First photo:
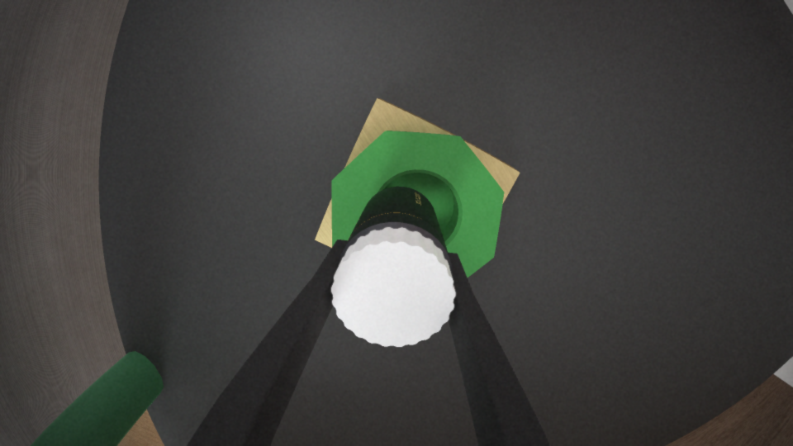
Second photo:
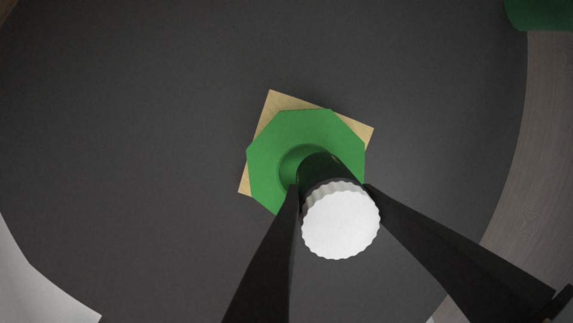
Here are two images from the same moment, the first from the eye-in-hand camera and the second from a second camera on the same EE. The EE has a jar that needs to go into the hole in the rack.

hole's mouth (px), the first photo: [417, 214]
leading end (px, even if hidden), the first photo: [399, 222]
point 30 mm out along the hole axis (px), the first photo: [419, 232]
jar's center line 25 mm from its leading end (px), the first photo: [397, 239]
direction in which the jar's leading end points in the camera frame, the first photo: [0.02, -0.32, 0.95]
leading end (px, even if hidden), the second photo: [320, 176]
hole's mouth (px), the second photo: [307, 174]
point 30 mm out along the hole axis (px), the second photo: [310, 187]
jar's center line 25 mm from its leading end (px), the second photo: [325, 188]
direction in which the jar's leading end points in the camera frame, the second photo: [0.00, -0.27, 0.96]
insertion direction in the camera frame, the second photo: [0.00, -0.27, 0.96]
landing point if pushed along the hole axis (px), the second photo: [319, 171]
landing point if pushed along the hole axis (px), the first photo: [399, 216]

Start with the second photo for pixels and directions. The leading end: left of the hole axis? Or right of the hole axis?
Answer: right
